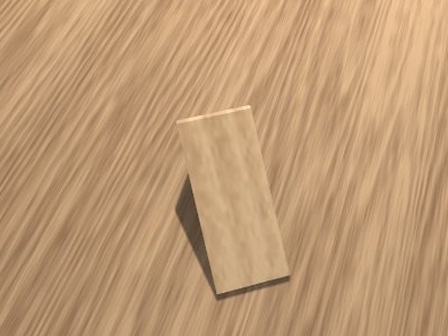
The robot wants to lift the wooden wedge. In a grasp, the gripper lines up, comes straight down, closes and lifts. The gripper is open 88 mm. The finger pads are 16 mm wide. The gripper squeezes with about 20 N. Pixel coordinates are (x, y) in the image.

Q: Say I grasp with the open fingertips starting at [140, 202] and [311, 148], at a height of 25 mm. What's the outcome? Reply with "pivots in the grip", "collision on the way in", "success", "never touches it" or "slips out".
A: success
